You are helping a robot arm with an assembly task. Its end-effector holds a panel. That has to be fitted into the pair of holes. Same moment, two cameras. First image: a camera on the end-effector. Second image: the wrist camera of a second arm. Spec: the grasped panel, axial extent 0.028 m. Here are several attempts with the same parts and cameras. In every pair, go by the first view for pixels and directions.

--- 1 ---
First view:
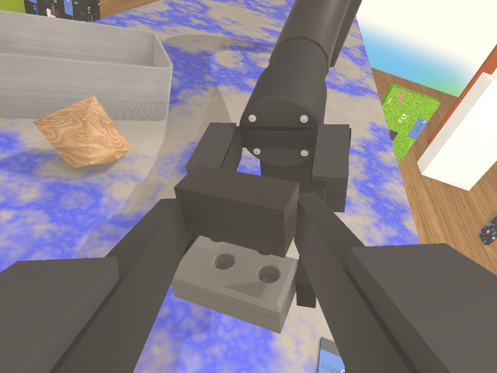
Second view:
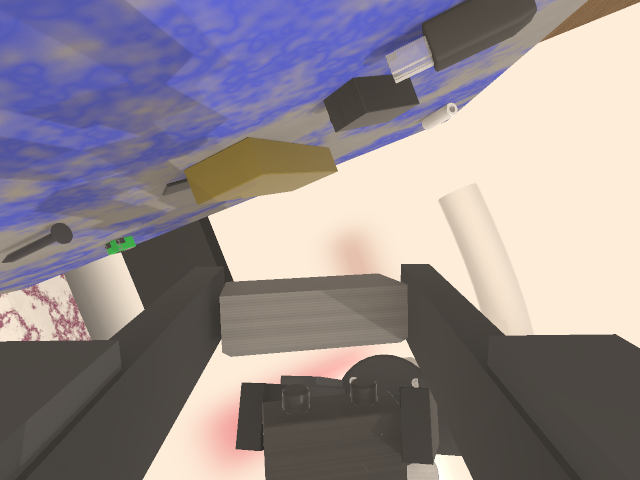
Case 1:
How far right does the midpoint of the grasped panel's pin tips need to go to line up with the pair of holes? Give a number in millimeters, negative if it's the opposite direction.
0
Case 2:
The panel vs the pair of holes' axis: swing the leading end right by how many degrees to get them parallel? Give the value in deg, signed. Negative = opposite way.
0
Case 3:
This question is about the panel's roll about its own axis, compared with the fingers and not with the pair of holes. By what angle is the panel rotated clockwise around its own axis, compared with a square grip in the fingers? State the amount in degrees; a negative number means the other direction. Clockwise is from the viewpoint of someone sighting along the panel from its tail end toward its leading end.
25
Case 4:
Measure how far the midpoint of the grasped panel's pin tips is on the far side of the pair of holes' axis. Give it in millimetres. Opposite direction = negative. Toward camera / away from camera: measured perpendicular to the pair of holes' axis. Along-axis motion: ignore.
0

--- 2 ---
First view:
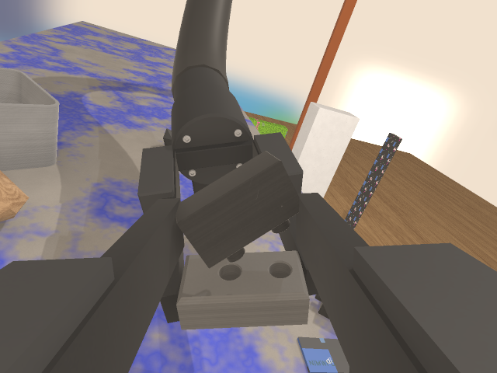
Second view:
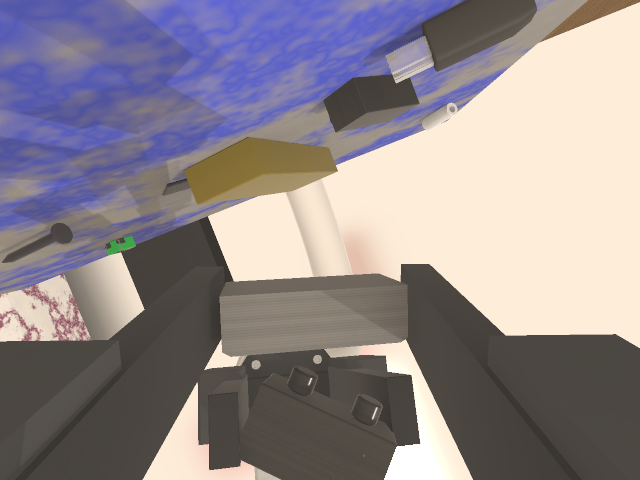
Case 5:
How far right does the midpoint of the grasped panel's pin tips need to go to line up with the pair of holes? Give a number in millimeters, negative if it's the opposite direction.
-2
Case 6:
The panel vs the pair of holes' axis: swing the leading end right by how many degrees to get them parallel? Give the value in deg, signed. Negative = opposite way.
-25
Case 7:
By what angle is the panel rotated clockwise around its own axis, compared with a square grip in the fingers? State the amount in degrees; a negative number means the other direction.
-16
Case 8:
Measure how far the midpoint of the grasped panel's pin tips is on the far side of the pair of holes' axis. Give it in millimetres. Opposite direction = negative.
1

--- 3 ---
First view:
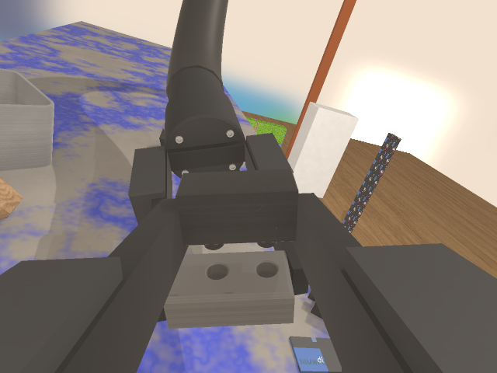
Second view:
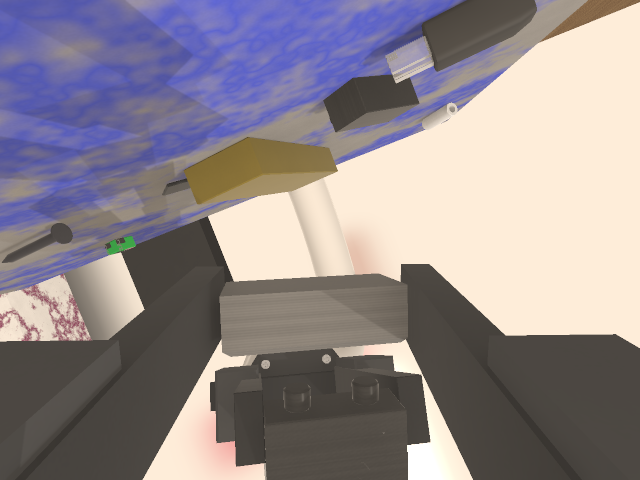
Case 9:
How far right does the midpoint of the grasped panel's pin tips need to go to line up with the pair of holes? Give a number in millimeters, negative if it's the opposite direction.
0
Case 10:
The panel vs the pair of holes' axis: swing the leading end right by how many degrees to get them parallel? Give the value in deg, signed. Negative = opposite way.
0
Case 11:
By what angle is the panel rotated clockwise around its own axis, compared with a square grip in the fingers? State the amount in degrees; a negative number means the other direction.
0
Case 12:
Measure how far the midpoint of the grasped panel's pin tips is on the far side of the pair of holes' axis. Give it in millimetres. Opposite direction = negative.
0

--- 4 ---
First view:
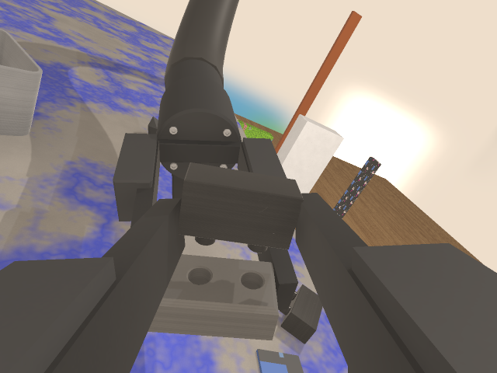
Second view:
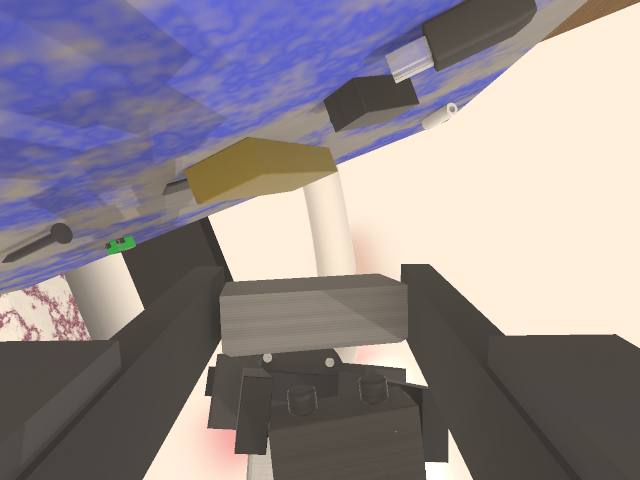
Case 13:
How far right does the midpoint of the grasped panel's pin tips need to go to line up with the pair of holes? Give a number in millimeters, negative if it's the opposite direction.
0
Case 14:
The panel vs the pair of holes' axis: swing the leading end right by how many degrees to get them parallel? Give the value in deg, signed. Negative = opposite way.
3
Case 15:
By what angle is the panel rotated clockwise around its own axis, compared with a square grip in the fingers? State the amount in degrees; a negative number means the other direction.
-1
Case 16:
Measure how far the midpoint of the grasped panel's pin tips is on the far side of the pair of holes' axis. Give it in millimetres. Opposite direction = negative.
6
